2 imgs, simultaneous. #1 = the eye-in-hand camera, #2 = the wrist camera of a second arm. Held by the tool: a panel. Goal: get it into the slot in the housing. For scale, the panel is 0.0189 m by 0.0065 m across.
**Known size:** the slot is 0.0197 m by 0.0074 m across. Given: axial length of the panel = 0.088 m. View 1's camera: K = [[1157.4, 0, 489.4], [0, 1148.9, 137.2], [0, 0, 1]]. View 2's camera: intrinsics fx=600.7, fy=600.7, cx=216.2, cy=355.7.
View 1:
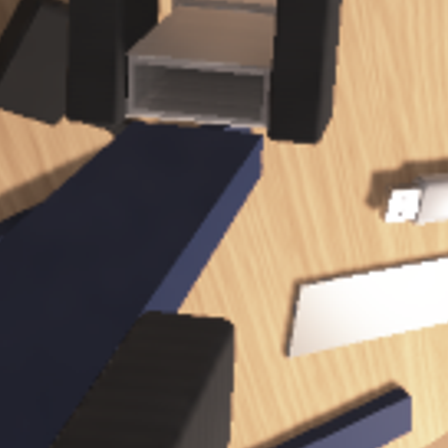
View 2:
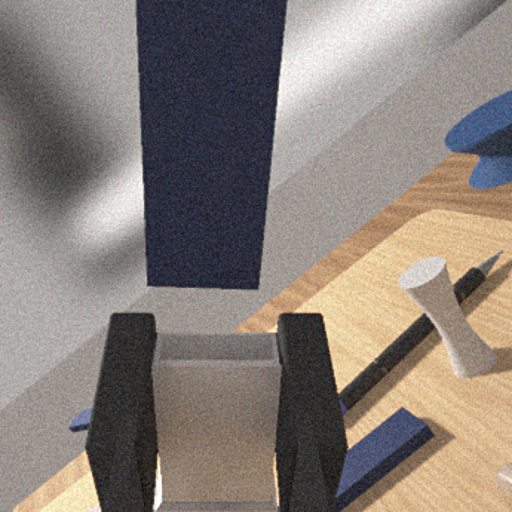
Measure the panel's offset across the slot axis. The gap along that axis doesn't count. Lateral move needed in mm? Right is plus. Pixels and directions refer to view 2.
2.2 mm
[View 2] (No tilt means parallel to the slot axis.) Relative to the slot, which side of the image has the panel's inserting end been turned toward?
Left
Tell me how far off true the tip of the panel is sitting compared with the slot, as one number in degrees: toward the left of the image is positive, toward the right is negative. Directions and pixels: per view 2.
2°
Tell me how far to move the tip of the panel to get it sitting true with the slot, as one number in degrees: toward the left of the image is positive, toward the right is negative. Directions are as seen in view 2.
-2°
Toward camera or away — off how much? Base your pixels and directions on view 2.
5.2 mm away from the camera.
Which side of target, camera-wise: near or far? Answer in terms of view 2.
Far.
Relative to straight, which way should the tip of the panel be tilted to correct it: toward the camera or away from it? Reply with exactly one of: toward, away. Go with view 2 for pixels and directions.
toward
